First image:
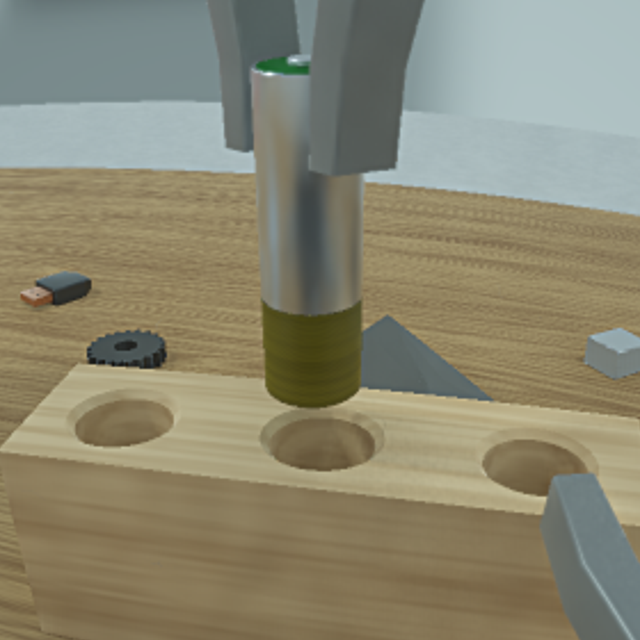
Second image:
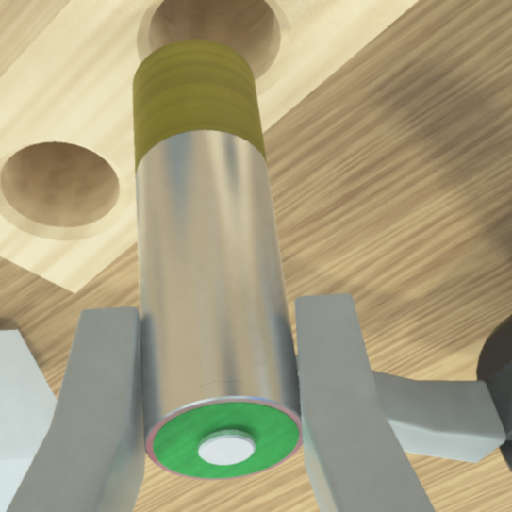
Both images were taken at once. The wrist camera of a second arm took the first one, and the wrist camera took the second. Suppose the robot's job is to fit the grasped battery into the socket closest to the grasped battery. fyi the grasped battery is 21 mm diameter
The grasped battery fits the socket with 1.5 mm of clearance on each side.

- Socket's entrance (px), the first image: (322, 436)
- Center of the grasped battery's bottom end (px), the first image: (313, 383)
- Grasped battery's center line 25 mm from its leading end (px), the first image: (311, 280)
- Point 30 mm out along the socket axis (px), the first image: (323, 312)
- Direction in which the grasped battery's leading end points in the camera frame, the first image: [0.02, 0.79, 0.61]
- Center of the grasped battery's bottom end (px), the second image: (193, 86)
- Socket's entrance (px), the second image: (215, 45)
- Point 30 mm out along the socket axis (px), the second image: (219, 157)
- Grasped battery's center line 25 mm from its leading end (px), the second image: (203, 191)
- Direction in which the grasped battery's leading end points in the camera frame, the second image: [-0.12, -0.77, 0.63]
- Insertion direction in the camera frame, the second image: [-0.08, -0.74, 0.67]
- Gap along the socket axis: 11.6 mm
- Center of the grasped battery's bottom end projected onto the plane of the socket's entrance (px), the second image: (193, 46)
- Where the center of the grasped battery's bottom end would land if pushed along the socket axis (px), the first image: (313, 429)

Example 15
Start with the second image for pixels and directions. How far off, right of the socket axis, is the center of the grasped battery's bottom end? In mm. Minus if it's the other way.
-3.9

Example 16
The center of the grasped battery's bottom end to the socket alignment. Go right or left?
Right

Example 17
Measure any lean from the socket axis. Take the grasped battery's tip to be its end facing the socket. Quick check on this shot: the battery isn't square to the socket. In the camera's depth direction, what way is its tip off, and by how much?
Toward the camera, 3°

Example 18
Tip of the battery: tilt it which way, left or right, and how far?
3° to the right

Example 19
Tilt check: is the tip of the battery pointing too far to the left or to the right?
left

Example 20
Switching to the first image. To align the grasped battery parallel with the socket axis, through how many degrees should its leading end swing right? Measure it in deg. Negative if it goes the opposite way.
-1
